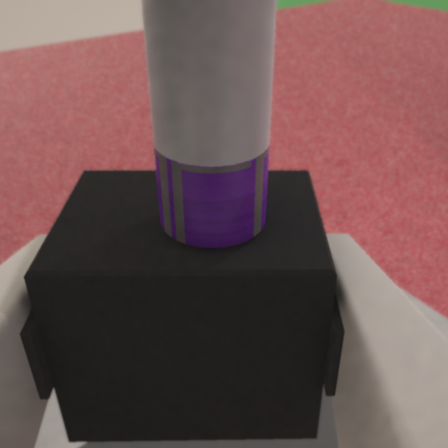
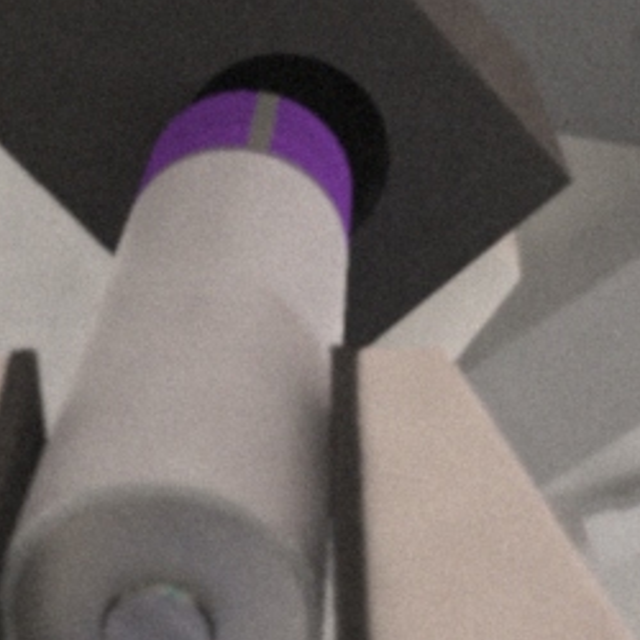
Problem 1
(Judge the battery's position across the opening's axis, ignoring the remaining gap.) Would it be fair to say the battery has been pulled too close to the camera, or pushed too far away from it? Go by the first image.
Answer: pulled
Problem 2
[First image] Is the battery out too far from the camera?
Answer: No
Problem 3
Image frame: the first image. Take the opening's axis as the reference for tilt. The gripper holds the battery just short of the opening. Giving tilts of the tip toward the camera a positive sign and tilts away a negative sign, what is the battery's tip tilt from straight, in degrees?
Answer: -3°
